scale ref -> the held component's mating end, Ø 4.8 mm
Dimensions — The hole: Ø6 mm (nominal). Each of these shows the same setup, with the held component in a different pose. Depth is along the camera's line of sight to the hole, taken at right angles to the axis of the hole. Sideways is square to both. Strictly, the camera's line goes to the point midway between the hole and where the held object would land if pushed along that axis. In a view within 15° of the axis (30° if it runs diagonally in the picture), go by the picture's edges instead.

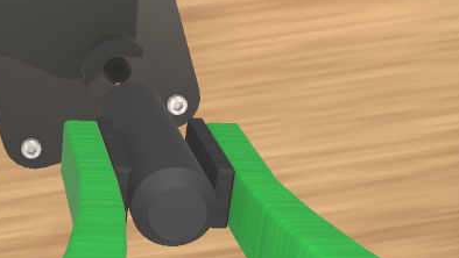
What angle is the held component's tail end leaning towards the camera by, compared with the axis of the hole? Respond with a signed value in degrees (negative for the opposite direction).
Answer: 2

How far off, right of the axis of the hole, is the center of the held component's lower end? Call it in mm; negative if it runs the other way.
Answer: -1.3

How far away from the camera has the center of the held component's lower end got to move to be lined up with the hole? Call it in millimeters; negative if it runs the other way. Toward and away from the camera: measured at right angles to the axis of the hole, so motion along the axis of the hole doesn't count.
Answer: -0.2

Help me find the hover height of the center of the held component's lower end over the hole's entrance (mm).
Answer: 5.8 mm

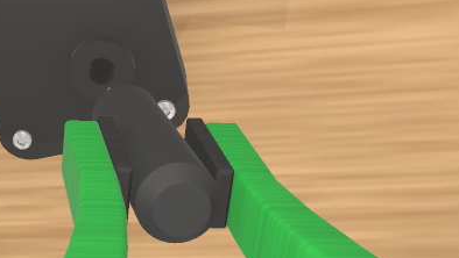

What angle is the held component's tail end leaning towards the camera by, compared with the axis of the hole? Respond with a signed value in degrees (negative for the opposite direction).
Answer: 5

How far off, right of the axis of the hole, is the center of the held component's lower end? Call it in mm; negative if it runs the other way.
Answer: 2.1

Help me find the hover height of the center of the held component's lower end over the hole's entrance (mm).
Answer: 9.8 mm
